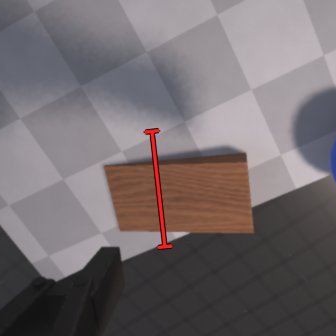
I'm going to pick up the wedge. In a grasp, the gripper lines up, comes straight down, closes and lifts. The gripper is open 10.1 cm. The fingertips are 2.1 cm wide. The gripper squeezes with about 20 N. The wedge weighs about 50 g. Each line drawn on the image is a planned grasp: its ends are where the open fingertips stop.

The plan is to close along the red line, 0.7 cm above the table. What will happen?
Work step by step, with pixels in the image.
Open fingertips: (151, 131) and (164, 246)
Way in: clear.
The fingers overlap it by 0.5 cm from their tips.
Width at the pads: 5.9 cm
Once gripped, the pads press on it head-on.
Weight: about 50 g
Center of mass: (197, 195), 3.0 cm horizontally from the middle of where it's gripped
The pads can hold that.
Answer: It's held firmly, and lifts cleanly.
